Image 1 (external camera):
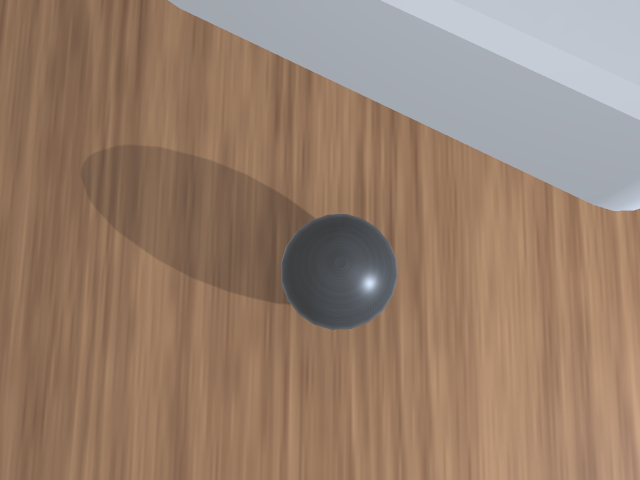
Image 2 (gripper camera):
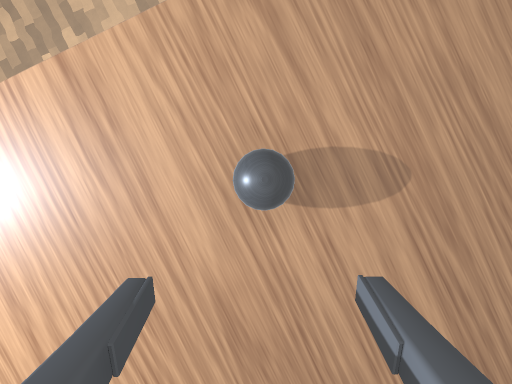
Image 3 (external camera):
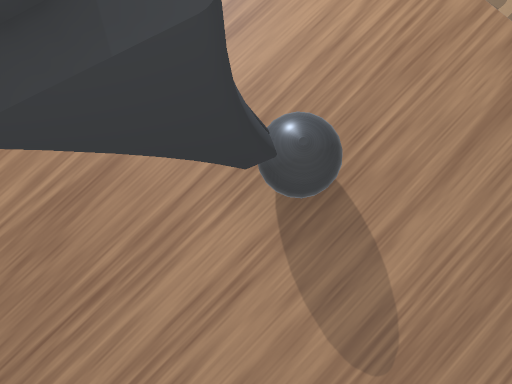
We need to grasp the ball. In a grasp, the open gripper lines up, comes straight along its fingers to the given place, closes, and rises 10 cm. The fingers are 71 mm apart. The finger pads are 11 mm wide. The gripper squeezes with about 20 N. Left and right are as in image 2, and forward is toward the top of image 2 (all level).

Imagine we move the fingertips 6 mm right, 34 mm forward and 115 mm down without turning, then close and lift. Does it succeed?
No.

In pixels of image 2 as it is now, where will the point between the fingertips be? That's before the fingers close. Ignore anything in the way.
(263, 186)

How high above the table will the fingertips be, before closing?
55 mm

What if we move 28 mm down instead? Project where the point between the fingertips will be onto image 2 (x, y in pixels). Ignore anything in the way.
(255, 265)

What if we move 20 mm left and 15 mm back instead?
(198, 330)

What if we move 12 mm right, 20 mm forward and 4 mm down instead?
(289, 231)

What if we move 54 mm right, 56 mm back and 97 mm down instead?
(334, 318)
